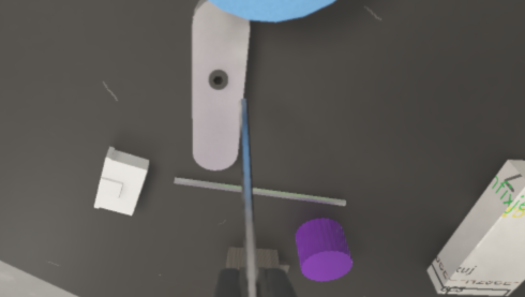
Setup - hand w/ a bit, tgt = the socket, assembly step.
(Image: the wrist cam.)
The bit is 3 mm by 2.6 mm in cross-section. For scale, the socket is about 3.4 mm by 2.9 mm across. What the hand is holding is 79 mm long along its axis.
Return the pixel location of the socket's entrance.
(218, 80)

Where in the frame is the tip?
(243, 101)

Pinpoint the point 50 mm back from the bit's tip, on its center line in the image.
(249, 249)

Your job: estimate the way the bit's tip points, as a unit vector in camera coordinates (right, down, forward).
[0.00, -0.86, 0.52]

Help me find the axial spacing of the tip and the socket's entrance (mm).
11 mm

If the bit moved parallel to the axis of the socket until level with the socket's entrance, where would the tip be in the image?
(241, 83)

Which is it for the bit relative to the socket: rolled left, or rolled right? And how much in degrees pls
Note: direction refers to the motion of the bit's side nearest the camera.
Unclear from this view: somewhere between 14° left and 16° right. A closer look or another angle would help.

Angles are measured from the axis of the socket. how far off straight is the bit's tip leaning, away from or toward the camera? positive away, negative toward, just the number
-15°

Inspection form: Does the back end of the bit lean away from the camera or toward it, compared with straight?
The back end leans 15° away from the camera.

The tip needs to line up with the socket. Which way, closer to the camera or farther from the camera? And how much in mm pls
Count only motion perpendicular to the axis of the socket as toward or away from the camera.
closer, 1 mm

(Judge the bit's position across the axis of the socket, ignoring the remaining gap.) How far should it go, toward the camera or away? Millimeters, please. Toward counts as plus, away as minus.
+1 mm
